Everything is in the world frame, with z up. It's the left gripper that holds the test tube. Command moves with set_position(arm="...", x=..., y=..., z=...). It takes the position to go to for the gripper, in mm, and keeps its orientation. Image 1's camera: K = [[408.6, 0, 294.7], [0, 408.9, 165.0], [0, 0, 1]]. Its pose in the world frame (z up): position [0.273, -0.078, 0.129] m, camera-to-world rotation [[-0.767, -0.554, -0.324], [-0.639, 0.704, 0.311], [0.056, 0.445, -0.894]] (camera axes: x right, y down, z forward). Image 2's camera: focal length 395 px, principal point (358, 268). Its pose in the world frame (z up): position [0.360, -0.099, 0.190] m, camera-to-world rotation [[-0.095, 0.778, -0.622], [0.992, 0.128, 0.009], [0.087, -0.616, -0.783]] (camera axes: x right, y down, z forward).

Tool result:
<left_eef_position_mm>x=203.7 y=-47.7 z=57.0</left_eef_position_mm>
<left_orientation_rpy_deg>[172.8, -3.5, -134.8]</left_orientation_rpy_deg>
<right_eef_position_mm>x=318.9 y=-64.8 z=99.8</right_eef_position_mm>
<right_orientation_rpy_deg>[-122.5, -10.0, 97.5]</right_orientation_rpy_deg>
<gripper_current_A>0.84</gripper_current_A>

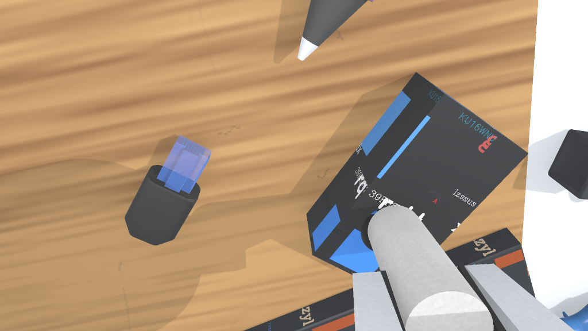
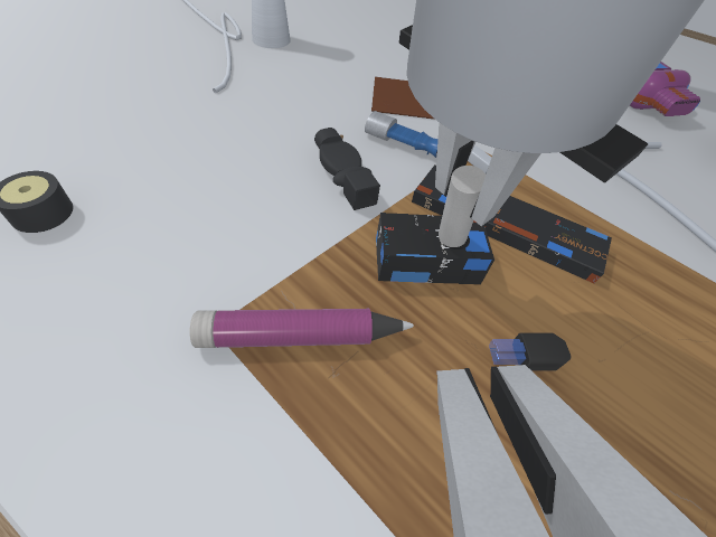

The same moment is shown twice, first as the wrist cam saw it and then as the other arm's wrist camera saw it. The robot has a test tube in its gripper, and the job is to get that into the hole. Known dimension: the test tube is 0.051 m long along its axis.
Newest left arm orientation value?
[172.8, -3.5, -134.8]
